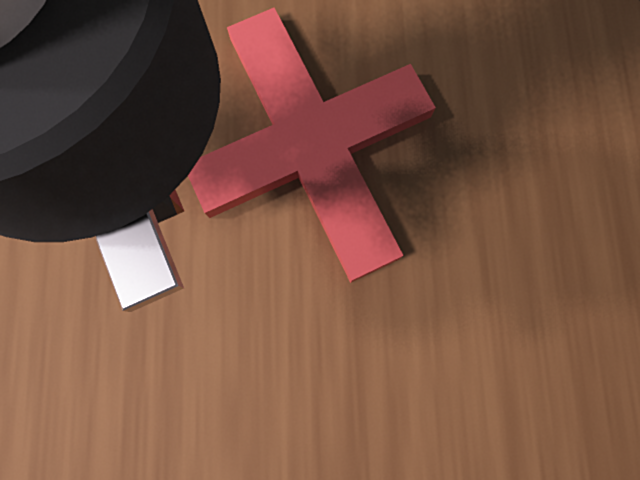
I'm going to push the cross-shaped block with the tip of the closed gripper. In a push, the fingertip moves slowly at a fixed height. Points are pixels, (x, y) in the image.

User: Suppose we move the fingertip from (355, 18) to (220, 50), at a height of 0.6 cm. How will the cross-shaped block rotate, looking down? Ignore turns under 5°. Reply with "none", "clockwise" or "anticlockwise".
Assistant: anticlockwise
